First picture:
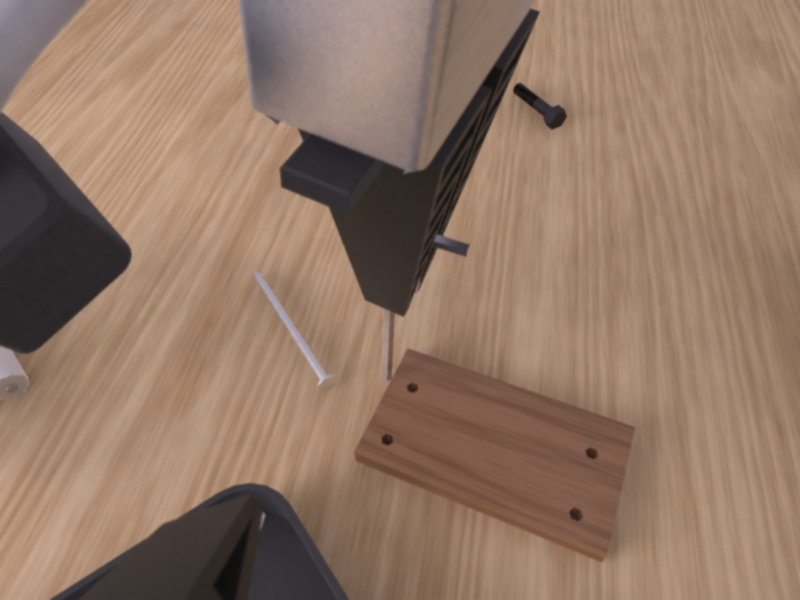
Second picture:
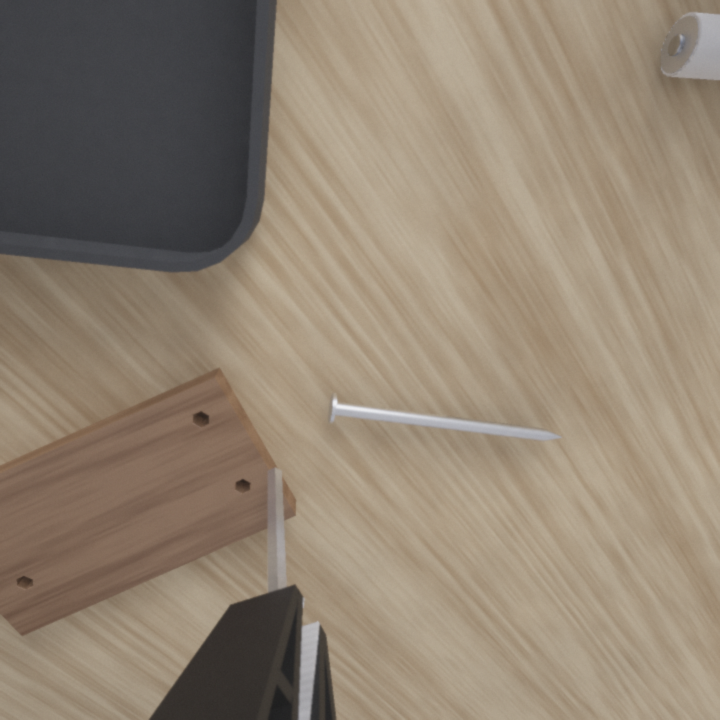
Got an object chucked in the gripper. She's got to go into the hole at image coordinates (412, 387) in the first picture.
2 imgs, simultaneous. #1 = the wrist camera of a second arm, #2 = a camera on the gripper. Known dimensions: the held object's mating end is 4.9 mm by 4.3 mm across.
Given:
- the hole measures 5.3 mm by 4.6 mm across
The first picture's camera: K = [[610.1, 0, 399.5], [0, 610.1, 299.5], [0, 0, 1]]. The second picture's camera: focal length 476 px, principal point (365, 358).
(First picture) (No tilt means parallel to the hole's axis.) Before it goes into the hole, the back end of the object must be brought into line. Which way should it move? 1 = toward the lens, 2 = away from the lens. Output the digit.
1
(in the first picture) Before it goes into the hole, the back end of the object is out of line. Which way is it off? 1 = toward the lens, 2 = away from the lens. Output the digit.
2
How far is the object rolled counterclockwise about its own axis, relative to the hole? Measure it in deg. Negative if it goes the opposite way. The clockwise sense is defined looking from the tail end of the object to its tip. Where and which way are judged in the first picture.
-0.6
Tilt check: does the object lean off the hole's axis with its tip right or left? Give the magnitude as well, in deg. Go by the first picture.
Left, 4.2°
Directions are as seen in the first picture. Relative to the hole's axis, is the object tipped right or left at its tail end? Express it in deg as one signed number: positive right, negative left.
4.2
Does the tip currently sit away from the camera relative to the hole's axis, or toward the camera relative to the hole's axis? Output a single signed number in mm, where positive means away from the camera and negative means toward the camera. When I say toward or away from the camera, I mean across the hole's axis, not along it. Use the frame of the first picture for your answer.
4.3
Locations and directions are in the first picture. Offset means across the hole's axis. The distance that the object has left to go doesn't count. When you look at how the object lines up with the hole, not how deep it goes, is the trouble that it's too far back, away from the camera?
Yes
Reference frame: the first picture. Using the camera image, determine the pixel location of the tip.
(386, 377)
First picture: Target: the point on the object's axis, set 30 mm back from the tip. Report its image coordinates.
(388, 328)
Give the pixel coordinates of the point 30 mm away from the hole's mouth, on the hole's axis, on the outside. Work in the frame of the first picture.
(411, 347)
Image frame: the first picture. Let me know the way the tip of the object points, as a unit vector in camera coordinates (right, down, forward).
[-0.04, 0.73, 0.68]
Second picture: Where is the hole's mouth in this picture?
(242, 486)
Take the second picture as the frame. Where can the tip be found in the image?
(274, 473)
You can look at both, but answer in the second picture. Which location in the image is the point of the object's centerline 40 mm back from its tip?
(276, 584)
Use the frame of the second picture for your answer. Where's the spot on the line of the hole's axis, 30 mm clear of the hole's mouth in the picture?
(229, 553)
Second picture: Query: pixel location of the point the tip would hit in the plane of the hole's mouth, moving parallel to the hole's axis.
(274, 469)
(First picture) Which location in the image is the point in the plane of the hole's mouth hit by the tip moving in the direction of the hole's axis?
(386, 380)
